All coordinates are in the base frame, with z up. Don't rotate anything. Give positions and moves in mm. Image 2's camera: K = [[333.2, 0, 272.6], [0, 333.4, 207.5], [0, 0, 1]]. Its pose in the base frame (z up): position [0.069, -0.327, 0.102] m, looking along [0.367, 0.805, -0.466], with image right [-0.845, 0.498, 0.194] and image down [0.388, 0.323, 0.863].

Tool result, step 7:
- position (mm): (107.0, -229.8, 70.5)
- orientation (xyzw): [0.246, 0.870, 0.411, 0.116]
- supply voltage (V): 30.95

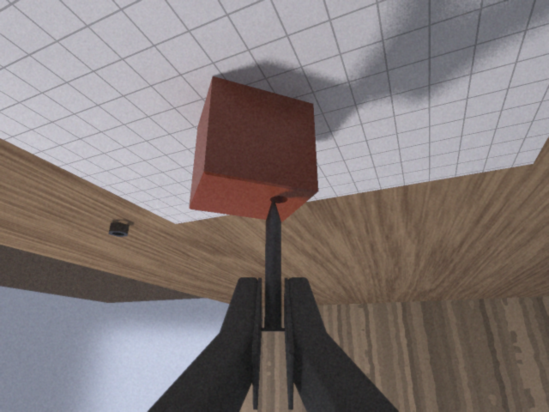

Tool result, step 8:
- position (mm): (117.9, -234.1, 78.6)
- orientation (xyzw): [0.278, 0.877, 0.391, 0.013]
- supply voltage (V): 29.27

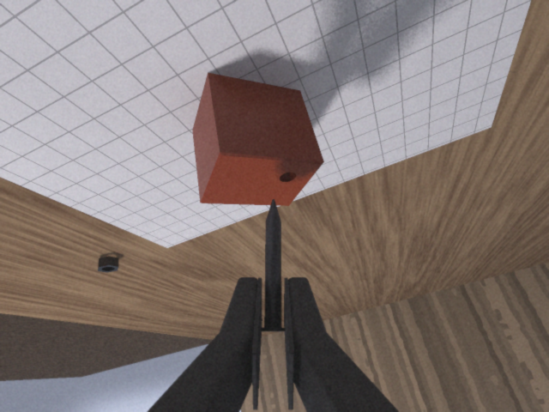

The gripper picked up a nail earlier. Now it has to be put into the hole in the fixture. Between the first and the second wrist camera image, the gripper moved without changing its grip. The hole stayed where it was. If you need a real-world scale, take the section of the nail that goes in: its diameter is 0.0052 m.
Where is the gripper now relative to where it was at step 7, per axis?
(10.9, -4.3, 8.1)

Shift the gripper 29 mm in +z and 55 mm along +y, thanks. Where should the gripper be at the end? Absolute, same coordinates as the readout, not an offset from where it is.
(117.9, -179.1, 107.6)
